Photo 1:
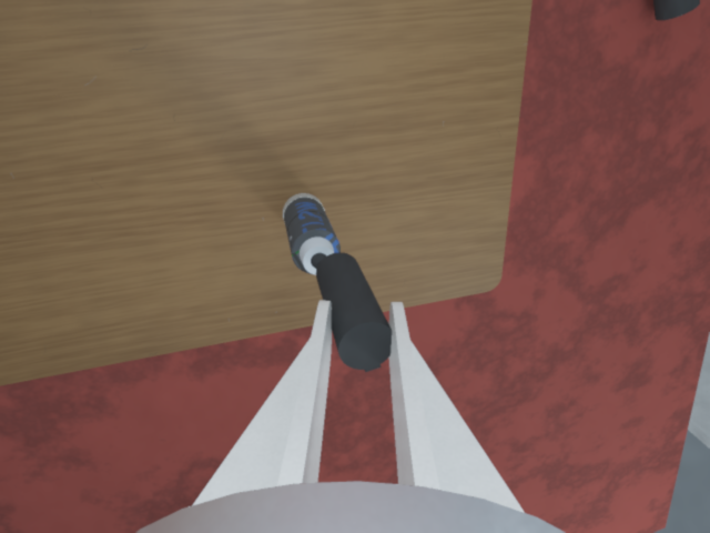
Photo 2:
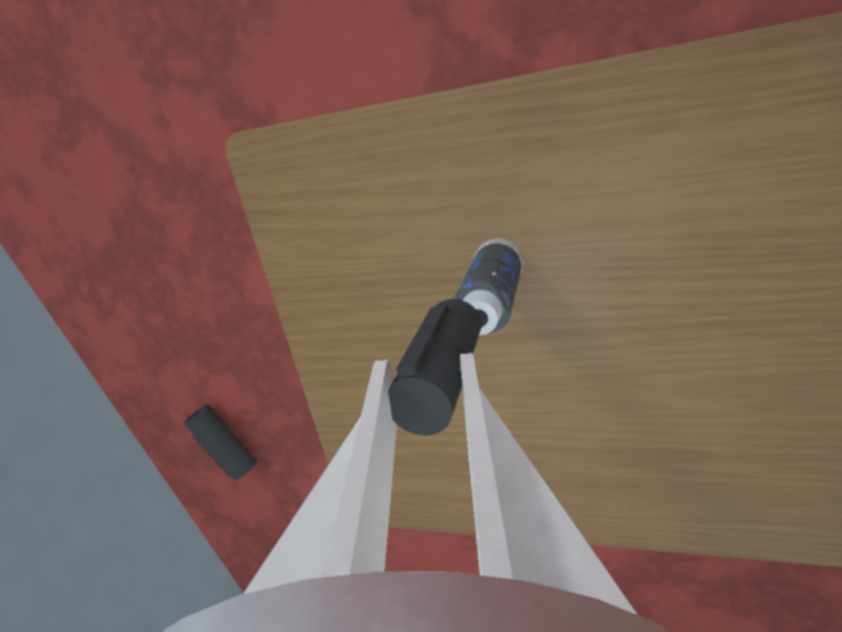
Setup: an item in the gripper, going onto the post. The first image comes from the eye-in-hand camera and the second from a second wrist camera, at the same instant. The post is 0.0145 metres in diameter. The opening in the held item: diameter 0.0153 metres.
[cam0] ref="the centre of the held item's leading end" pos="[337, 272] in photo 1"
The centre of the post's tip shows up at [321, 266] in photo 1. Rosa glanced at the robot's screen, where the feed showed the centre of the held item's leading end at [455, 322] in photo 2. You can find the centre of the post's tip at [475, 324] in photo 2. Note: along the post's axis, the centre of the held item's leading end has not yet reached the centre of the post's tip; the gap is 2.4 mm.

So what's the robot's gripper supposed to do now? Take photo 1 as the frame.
Shift the item 5 mm to the left and 4 mm toward the viewer. Then push it straight on.
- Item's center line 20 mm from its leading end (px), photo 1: [348, 298]
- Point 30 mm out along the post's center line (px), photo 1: [334, 307]
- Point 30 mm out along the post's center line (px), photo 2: [458, 372]
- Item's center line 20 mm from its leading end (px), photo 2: [442, 352]
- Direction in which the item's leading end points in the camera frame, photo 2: [0.26, -0.44, 0.86]
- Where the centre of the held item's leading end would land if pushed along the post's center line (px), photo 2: [457, 318]
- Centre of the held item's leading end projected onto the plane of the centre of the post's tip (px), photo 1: [336, 269]
